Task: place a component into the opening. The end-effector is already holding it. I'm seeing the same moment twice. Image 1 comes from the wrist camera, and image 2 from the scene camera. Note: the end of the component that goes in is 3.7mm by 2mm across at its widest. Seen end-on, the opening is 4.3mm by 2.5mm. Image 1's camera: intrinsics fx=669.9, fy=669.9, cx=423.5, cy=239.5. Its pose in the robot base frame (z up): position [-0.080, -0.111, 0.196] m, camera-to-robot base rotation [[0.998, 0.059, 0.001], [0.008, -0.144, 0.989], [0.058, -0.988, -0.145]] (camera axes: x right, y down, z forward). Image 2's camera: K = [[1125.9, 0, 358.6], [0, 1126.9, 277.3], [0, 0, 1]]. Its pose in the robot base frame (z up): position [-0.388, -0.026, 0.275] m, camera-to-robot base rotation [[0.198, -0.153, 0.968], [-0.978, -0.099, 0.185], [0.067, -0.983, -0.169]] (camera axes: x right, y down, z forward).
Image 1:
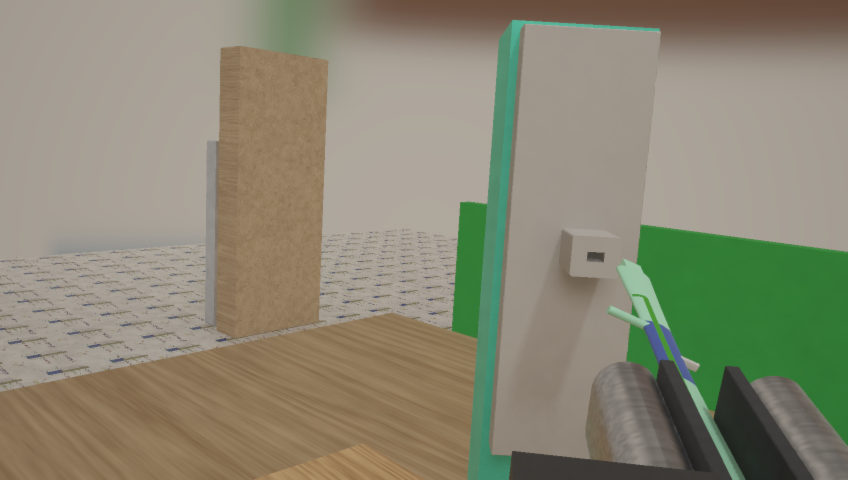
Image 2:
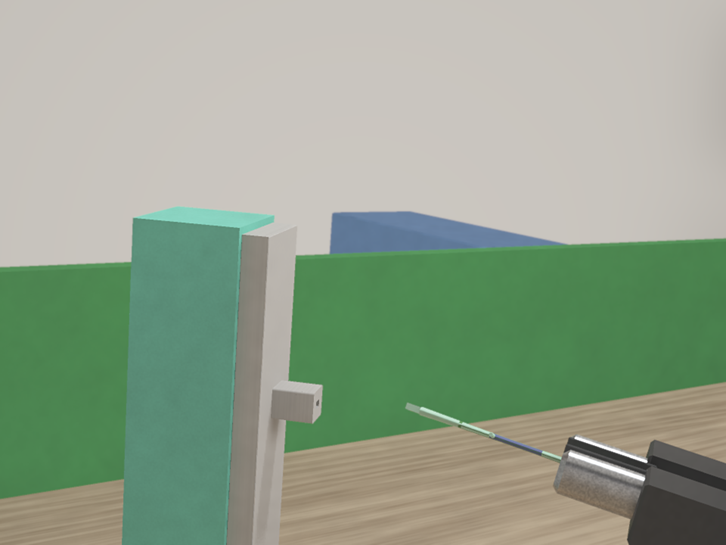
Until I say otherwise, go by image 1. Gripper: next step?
Swing the component's back end 7° to the right and 10° toward the top of the picture, pivoting on its tip. Twist it 21° anticlockwise, as seen from its back end. Shift the component 0.7 mm to the right and 3.4 mm toward the bottom of the picture. Then slide it straight in.
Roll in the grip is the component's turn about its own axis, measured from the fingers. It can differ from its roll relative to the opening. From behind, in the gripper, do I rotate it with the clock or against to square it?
against
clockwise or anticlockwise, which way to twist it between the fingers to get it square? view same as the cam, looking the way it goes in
anticlockwise
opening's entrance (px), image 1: (595, 257)
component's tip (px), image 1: (629, 265)
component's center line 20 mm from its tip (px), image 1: (647, 307)
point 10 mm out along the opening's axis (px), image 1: (606, 264)
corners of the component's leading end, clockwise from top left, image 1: (623, 257), (639, 265), (635, 273), (618, 266)
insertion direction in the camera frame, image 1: [0.01, -0.14, 0.99]
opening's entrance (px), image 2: (317, 404)
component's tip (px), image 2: (407, 406)
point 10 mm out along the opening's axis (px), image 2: (347, 407)
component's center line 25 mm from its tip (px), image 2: (480, 431)
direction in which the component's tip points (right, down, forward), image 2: [-0.92, -0.30, 0.26]
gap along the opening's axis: 29.9 mm
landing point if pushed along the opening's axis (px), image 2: (317, 395)
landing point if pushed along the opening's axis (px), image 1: (593, 243)
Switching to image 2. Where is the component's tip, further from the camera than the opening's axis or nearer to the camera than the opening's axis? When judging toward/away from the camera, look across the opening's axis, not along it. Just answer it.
nearer
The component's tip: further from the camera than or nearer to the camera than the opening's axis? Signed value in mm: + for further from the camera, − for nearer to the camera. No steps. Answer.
-1.8
